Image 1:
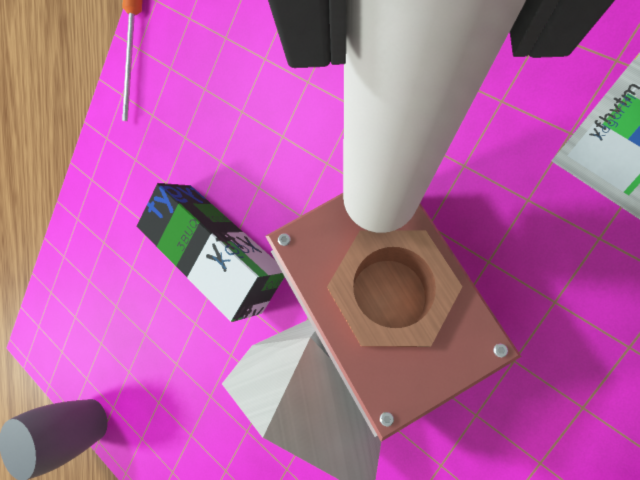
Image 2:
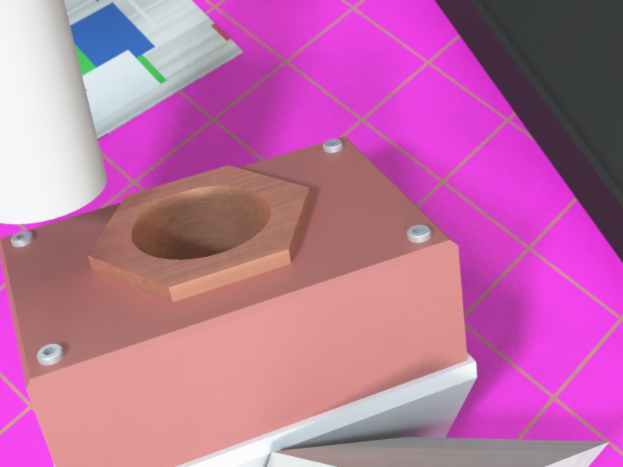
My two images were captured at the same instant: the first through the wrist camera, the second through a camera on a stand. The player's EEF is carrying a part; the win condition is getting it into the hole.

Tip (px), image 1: (380, 196)
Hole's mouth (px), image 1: (394, 286)
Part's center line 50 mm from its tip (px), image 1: (395, 139)
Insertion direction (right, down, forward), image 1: [0.05, 0.25, 0.97]
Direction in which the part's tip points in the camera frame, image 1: [0.05, 0.21, 0.98]
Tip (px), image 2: (42, 190)
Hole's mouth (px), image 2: (201, 220)
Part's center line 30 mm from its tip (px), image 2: (3, 50)
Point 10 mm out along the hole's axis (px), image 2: (191, 178)
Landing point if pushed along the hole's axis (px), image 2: (58, 238)
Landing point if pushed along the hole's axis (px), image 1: (378, 206)

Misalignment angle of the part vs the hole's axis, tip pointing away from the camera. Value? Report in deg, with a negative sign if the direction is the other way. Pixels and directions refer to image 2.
1

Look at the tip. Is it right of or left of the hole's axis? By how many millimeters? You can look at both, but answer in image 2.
Left, 29 mm

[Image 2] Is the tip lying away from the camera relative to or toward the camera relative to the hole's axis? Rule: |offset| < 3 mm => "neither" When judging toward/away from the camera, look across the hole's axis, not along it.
Away

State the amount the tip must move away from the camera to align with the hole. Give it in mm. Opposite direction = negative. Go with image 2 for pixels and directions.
-9

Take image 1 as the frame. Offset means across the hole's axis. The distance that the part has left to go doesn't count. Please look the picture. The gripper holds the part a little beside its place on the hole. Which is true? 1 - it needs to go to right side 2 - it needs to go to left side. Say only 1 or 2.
1

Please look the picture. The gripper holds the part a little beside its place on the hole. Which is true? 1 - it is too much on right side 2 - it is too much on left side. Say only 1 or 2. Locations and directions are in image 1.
2
